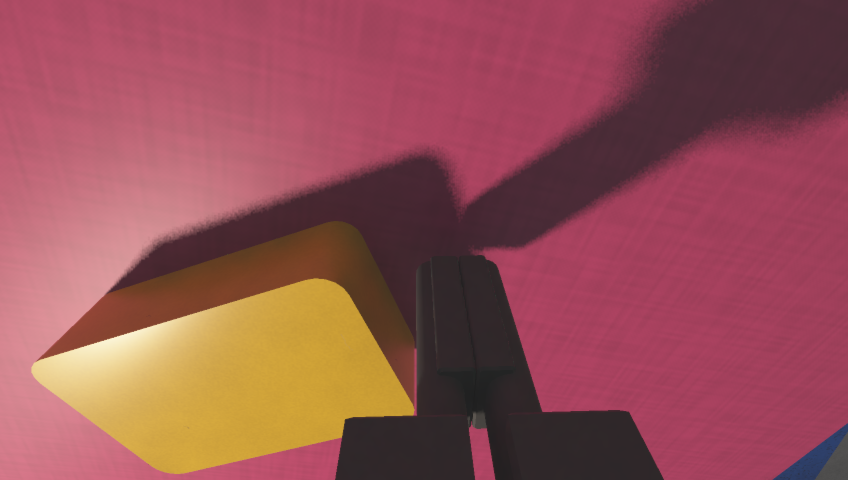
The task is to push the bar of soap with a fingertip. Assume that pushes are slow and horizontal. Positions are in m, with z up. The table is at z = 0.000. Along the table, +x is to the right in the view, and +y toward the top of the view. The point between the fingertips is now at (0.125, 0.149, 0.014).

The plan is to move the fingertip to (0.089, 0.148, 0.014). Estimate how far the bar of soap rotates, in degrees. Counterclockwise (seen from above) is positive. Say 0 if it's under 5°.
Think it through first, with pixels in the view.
The push goes from (456, 283) to (323, 286).
In the view, it goes mostly left.
The center of mass is at (250, 357).
The push's line passes above the center of mass.
Pushing left, above the center of mass, turns it counterclockwise.
Answer: 13

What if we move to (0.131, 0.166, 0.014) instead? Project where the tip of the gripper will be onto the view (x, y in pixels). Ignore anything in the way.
(484, 229)

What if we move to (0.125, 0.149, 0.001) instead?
(452, 254)

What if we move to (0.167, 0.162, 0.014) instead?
(620, 239)

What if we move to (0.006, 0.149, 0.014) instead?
(17, 289)

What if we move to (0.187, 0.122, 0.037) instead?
(690, 413)
